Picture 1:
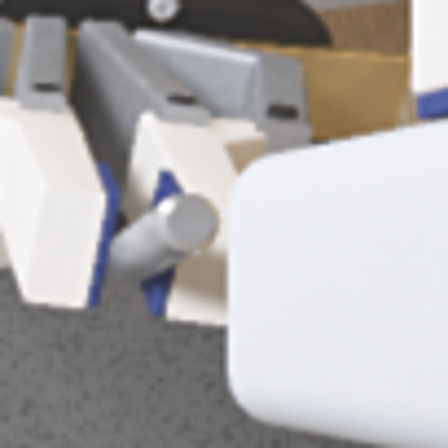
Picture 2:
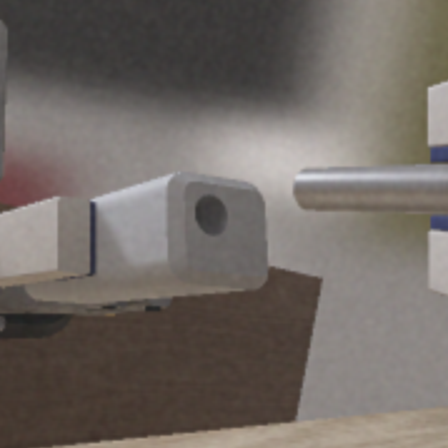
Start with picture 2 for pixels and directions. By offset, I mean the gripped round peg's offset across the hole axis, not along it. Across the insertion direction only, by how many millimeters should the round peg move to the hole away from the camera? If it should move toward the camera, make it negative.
+4.0 mm
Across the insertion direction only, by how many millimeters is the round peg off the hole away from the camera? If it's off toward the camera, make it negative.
-4.0 mm
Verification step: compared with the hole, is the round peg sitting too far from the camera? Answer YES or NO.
NO
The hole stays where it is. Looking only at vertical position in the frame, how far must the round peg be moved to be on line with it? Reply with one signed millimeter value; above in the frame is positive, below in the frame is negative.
-0.9 mm
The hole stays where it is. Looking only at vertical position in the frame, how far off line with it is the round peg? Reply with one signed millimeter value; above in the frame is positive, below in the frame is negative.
+0.9 mm
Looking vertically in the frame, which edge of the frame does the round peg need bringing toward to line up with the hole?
The bottom edge
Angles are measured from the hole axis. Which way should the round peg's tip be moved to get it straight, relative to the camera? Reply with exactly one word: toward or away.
away
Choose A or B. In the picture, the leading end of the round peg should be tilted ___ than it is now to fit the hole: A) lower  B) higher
A
